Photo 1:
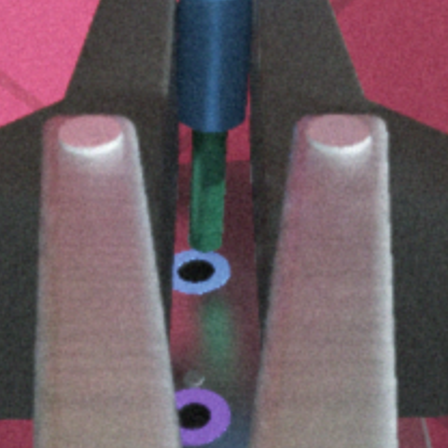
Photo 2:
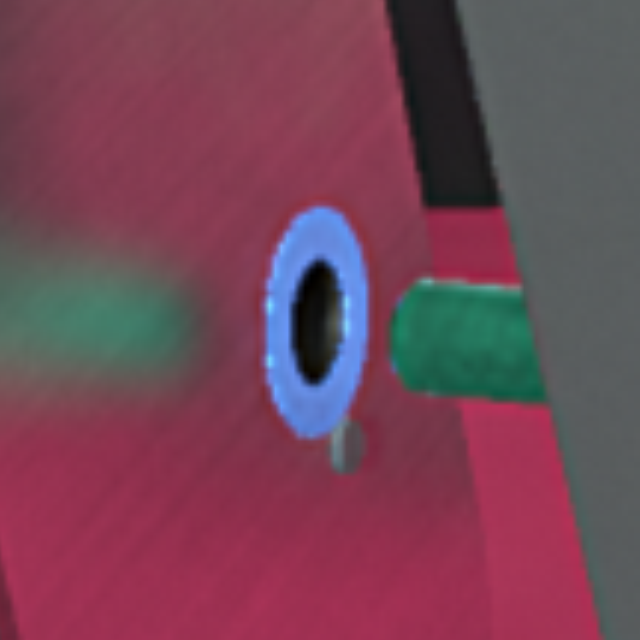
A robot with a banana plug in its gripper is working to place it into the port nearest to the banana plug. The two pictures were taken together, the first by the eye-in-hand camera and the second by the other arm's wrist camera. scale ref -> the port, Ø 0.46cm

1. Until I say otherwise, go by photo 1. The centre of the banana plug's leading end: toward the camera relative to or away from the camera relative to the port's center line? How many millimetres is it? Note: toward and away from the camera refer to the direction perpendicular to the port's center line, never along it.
0 mm

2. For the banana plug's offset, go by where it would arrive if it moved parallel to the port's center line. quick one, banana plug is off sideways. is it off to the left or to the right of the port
to the right

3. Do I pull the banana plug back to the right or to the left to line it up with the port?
left
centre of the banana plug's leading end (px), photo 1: (204, 245)
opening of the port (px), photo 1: (195, 271)
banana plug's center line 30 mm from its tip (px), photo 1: (215, 13)
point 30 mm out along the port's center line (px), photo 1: (183, 46)
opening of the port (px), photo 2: (317, 322)
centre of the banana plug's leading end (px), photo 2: (406, 335)
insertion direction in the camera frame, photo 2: [-0.92, -0.05, 0.38]
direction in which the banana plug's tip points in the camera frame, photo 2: [-0.89, -0.08, 0.44]
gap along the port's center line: 4 mm
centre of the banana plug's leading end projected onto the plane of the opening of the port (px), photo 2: (301, 329)
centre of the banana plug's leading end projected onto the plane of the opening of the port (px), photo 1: (205, 272)
